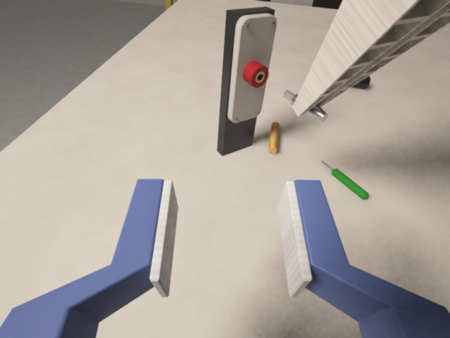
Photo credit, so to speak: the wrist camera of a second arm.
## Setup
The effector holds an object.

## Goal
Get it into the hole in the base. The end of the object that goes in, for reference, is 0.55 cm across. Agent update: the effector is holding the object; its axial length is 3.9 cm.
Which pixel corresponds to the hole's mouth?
[260, 77]
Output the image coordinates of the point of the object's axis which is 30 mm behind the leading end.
[315, 111]
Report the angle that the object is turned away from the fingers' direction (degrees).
62°
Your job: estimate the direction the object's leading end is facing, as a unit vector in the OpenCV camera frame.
[-0.55, -0.59, 0.60]
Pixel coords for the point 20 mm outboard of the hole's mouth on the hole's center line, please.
[276, 87]
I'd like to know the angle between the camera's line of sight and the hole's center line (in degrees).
47°
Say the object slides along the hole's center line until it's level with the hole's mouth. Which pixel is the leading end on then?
[256, 74]
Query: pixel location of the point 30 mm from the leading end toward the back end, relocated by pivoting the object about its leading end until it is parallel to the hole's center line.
[315, 111]
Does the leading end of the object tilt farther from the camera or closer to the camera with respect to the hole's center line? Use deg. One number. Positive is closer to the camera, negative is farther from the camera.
0
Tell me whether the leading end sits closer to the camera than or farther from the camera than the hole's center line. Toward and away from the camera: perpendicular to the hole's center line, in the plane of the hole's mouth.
closer
